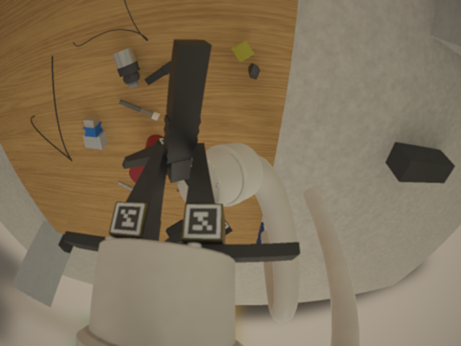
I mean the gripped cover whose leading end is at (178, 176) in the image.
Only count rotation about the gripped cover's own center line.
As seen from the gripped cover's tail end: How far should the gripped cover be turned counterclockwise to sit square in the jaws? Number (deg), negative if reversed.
-30
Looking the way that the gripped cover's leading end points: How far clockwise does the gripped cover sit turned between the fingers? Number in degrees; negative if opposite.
-30
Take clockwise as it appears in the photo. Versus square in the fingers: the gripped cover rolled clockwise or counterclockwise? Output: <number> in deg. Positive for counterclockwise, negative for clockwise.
30
